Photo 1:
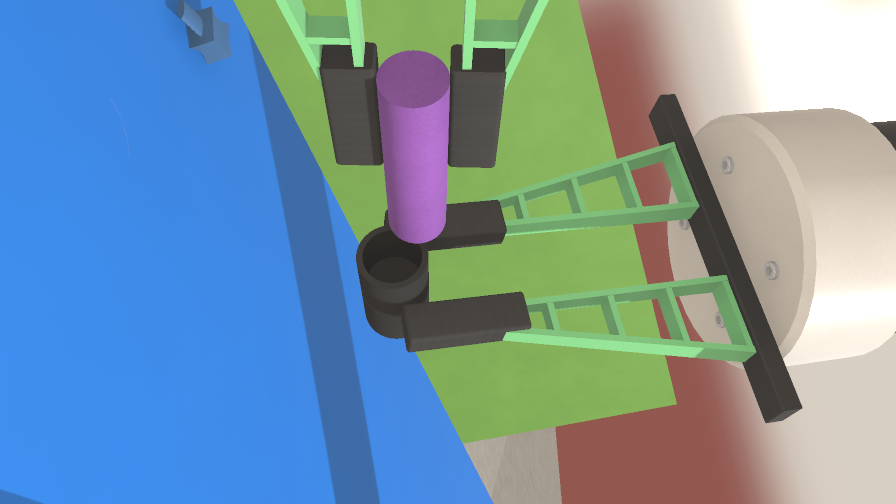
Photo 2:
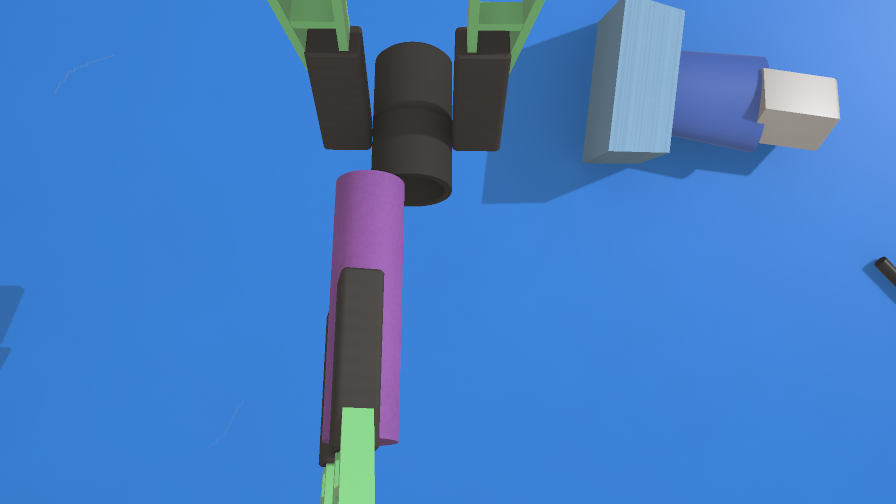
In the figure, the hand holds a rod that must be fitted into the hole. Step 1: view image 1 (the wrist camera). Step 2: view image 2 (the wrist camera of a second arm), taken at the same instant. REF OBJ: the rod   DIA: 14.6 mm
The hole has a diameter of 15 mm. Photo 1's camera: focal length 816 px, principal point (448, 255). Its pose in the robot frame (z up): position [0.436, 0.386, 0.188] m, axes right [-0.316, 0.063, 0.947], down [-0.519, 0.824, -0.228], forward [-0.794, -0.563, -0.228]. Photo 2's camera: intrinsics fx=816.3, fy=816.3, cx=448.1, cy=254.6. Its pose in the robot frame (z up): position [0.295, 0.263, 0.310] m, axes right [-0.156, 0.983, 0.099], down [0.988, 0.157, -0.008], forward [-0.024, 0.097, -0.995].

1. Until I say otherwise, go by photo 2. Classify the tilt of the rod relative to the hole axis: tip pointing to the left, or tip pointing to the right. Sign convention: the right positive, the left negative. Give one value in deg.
0
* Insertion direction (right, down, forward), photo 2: [0.00, -0.94, 0.34]
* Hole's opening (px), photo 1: (392, 256)
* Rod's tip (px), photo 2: (370, 184)
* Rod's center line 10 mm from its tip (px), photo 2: (368, 228)
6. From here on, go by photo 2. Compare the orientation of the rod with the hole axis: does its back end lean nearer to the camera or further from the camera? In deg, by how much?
0°
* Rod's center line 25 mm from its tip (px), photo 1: (415, 162)
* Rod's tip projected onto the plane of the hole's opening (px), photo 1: (417, 222)
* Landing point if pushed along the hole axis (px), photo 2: (370, 175)
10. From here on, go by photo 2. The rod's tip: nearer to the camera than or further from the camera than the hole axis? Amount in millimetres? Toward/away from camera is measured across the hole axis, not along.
Nearer, 7.3 mm
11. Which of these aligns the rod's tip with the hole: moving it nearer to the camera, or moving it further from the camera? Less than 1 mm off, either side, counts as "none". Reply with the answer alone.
Further
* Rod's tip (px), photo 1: (417, 218)
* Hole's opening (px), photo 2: (411, 190)
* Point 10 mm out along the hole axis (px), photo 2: (410, 232)
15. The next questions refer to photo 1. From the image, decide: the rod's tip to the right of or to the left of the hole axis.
Right
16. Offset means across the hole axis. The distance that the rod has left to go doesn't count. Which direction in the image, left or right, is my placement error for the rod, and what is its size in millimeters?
Right, 6.9 mm
